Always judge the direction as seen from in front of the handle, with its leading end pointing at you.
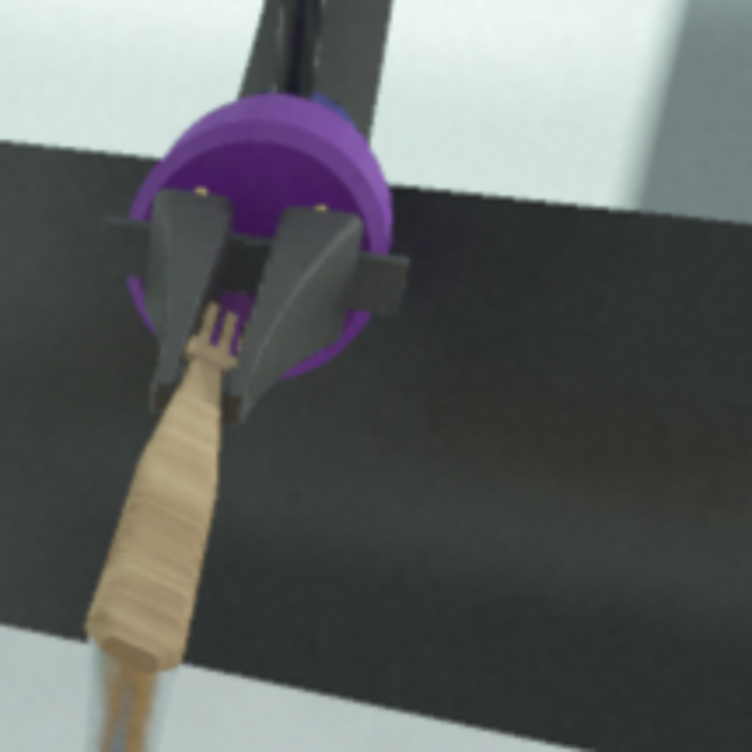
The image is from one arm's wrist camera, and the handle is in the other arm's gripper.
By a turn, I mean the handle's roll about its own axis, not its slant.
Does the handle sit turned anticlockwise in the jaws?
No
